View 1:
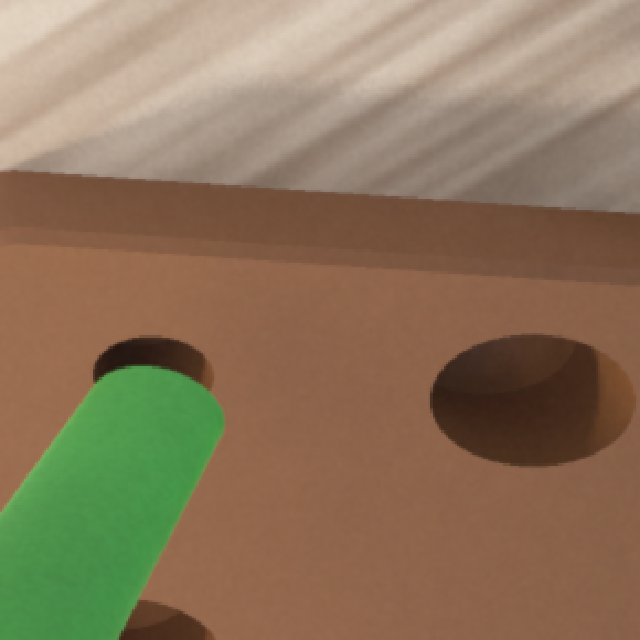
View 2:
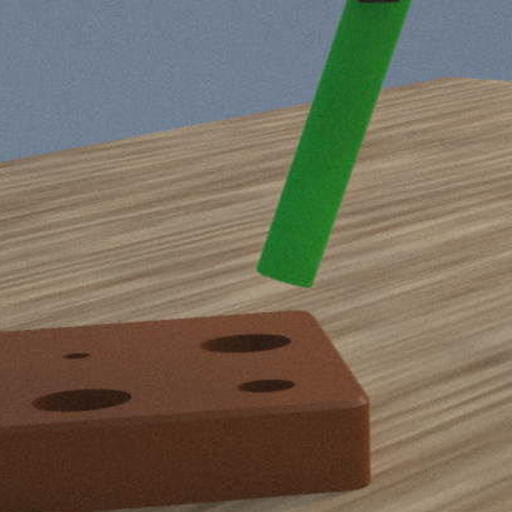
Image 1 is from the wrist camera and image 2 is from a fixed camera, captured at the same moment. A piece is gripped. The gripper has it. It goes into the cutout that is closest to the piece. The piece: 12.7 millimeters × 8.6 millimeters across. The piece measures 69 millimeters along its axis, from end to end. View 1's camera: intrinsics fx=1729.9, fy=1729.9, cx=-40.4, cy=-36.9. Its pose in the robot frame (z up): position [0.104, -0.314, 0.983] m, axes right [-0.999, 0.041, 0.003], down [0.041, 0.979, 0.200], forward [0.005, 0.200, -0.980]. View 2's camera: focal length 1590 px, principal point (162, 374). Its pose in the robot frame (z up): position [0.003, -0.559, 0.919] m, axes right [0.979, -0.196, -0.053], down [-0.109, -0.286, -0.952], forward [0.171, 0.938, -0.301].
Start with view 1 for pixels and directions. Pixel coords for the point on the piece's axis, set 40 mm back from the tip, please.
(21, 630)

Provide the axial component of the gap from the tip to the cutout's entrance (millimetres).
26.5 mm

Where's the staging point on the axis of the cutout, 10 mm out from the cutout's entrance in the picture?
(164, 418)

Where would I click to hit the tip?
(156, 412)

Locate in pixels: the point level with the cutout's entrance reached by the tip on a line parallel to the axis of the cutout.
(127, 299)

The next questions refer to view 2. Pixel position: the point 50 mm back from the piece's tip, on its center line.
(362, 49)

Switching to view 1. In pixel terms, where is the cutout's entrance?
(153, 375)

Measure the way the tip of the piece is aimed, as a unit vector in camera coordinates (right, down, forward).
[0.34, -0.14, 0.93]

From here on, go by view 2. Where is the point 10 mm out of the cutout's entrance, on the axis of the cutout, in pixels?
(264, 342)

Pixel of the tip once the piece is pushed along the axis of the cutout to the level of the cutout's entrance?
(287, 396)

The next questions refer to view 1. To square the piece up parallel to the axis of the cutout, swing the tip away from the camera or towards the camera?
towards

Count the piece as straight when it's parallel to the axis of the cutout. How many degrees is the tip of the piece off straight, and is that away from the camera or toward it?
8°, away from the camera

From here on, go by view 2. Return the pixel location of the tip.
(284, 278)

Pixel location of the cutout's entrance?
(265, 385)

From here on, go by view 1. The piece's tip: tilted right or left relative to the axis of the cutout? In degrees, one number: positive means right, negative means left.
19

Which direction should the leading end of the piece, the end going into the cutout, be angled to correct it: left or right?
left

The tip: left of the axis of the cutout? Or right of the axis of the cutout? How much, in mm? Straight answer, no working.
left, 0.6 mm

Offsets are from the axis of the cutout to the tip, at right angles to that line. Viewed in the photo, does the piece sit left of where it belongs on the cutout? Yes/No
Yes

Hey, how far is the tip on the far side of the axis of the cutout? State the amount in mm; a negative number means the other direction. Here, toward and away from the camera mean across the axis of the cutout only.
-9.2

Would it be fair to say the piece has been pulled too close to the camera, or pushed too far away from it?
pulled

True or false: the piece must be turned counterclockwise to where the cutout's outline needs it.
False

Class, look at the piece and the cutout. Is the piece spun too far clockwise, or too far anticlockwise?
anticlockwise
